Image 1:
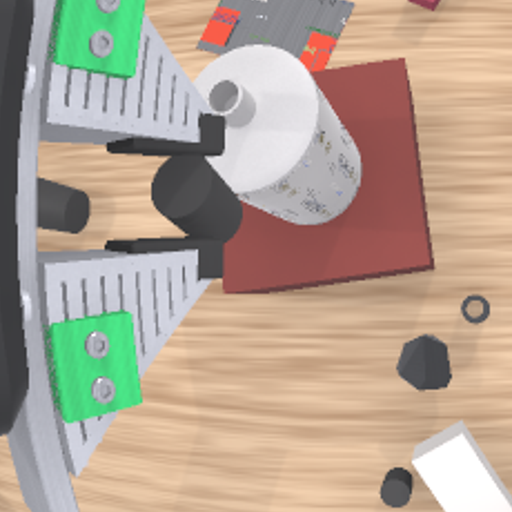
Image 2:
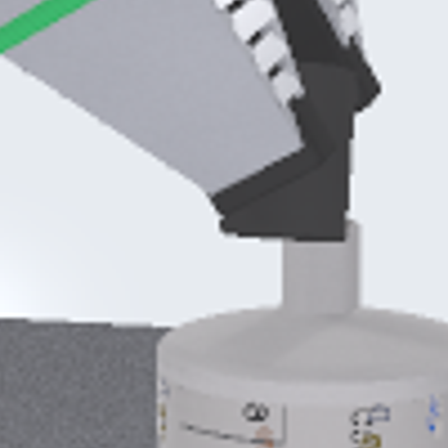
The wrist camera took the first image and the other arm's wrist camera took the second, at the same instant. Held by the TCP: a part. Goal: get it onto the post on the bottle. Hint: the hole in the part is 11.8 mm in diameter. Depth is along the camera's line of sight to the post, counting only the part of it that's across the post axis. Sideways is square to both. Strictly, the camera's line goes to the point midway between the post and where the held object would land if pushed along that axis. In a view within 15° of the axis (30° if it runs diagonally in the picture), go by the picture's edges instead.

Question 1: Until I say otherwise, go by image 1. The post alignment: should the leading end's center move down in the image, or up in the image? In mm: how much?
up, 27.4 mm
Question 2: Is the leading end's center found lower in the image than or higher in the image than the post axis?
lower
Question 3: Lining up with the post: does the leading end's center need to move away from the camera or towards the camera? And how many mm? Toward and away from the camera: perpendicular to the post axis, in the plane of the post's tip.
away, 17.7 mm
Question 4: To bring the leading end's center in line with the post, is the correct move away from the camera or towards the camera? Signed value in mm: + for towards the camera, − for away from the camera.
-17.7
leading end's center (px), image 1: (215, 217)
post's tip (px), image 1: (223, 96)
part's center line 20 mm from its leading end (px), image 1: (181, 184)
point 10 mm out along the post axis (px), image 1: (208, 83)
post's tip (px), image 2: (321, 223)
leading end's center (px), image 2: (283, 237)
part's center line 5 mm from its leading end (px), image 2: (285, 196)
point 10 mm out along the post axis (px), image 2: (321, 151)
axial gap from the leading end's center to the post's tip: 3.6 mm
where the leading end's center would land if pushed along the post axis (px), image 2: (283, 266)
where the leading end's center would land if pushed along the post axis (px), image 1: (220, 219)
